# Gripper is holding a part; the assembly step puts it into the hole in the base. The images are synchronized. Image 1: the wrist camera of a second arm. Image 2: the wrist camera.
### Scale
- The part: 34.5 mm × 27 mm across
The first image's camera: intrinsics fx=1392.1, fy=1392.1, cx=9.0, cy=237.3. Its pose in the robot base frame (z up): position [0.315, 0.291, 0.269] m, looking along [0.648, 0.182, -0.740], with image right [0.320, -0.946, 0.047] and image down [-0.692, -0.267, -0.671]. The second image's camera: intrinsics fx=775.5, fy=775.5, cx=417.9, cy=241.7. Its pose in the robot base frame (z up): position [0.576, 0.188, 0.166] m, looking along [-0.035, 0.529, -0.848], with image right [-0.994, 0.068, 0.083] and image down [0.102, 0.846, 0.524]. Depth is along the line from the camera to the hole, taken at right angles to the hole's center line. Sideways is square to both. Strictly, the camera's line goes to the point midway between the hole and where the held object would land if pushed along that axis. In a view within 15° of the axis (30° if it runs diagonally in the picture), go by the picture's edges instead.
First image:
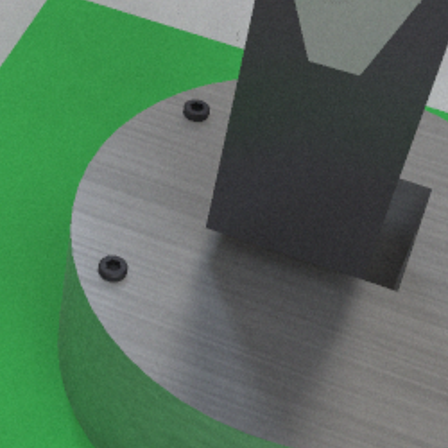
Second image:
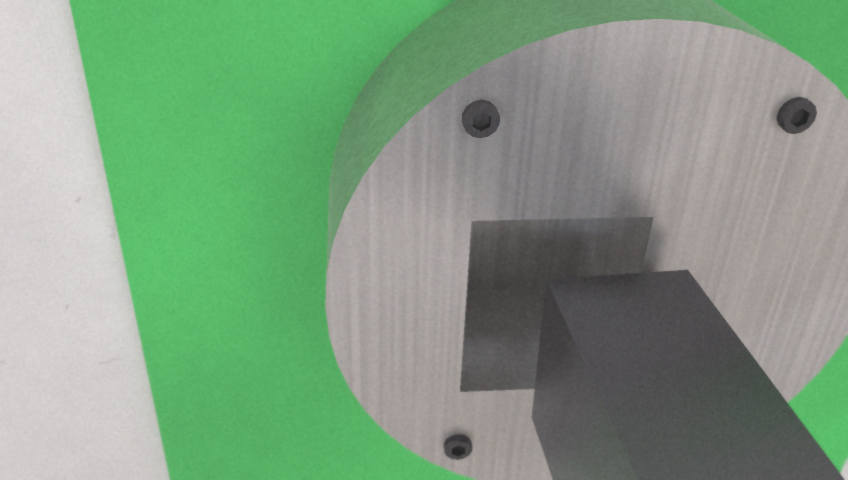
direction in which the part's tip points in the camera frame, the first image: [-0.03, 0.65, 0.76]
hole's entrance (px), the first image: [324, 208]
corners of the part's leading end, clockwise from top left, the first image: [243, 152], [384, 196], [358, 277], [210, 229]
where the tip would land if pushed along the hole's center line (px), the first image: [293, 230]
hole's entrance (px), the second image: [550, 309]
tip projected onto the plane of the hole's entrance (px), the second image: [596, 326]
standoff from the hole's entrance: 5.8 mm
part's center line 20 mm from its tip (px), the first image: [317, 149]
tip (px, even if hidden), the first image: [298, 212]
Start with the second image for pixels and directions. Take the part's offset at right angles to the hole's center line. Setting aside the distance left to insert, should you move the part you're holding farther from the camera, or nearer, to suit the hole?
Nearer
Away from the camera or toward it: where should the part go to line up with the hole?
Toward it
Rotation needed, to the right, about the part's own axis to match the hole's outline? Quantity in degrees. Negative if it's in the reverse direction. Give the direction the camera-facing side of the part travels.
1
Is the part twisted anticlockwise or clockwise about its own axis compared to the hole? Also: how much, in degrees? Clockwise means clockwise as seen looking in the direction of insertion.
1 degree anticlockwise
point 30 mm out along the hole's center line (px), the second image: [591, 417]
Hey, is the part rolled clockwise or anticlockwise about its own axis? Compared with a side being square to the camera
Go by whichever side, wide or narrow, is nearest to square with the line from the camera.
clockwise
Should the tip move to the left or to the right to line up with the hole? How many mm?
7.1 mm left
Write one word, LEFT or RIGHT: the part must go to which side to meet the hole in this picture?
LEFT
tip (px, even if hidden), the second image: [604, 344]
